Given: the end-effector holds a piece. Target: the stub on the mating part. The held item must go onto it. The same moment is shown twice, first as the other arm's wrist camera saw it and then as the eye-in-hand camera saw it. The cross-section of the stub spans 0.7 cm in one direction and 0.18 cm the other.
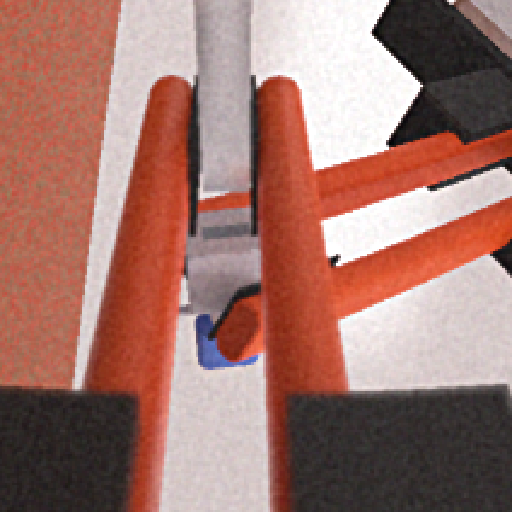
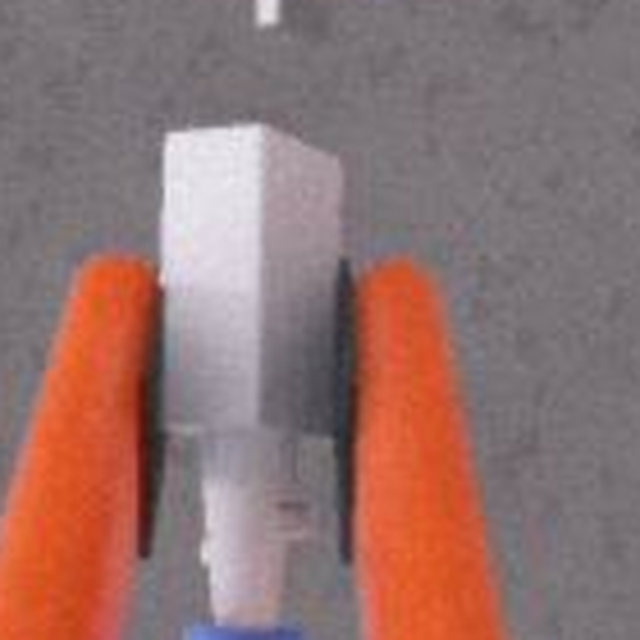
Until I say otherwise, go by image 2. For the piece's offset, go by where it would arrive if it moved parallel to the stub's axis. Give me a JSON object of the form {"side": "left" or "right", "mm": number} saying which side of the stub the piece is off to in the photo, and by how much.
{"side": "left", "mm": 2.6}

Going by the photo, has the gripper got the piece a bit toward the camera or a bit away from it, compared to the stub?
A bit away from the camera, 2.0 mm.

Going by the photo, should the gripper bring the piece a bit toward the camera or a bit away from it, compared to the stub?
A bit toward the camera, 2.0 mm.

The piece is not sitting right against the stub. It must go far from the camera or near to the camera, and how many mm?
Near to the camera, by 2.0 mm.
